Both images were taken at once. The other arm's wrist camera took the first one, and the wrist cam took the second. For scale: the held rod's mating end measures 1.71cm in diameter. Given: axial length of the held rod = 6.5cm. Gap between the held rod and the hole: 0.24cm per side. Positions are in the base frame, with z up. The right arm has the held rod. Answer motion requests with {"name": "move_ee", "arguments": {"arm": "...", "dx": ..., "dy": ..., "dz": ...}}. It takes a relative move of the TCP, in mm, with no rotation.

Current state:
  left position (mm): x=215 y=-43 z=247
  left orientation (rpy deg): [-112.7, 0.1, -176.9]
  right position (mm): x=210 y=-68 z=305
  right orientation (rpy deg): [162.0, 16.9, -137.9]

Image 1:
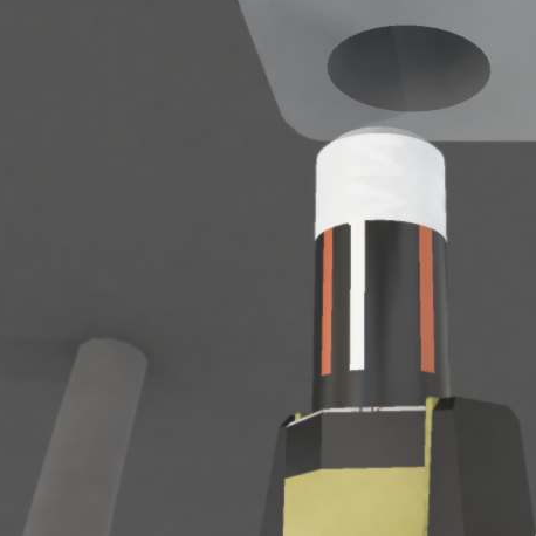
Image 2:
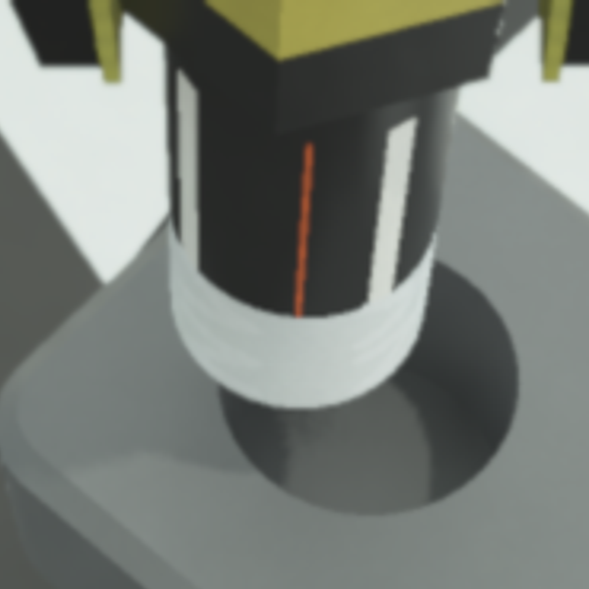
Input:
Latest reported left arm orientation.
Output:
[-112.7, 0.1, -176.9]
